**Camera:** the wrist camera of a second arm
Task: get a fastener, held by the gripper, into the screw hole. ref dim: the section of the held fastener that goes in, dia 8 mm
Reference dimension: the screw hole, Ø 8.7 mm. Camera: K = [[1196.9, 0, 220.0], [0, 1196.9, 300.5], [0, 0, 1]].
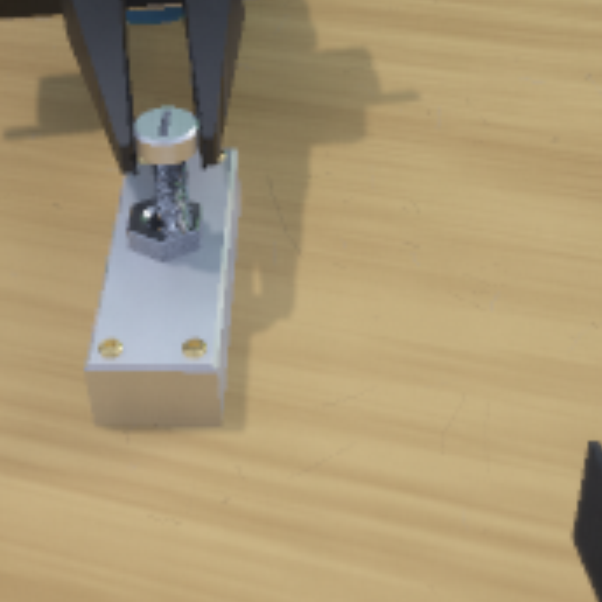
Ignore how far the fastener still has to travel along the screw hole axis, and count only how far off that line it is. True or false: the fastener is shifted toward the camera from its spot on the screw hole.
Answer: True
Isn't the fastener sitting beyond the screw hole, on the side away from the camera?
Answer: No
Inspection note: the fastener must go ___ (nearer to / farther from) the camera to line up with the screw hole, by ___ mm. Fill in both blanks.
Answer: Farther from, 5.0 mm
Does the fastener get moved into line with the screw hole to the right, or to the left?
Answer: left
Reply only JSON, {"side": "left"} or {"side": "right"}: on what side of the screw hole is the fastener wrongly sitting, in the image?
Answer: {"side": "right"}
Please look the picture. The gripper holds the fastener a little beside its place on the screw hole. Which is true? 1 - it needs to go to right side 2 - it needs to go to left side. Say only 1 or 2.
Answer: 2
